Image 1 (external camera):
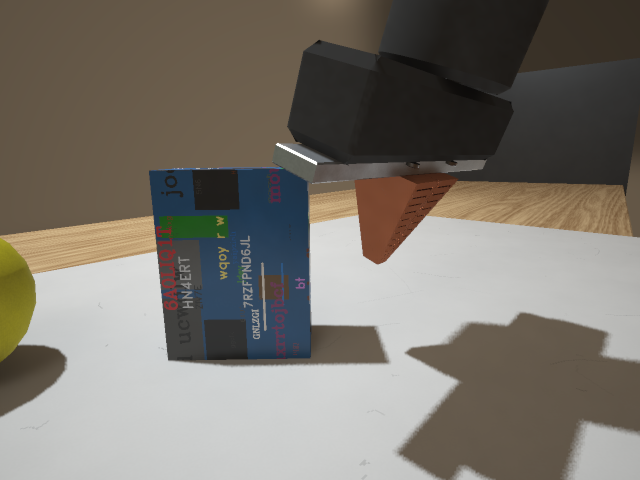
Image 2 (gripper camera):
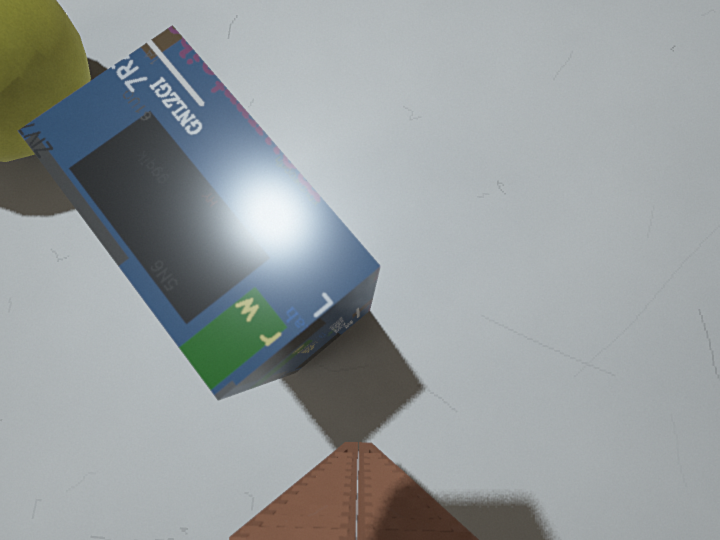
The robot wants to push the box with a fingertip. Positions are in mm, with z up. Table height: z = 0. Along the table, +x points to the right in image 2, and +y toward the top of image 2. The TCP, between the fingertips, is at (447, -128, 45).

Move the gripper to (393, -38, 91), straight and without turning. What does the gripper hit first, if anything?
The box

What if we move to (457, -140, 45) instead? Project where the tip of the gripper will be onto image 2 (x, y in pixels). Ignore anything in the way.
(397, 510)

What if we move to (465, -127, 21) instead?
(418, 436)

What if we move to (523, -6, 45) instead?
(604, 40)

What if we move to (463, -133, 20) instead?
(409, 454)

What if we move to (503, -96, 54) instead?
(581, 332)

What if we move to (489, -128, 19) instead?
(492, 436)
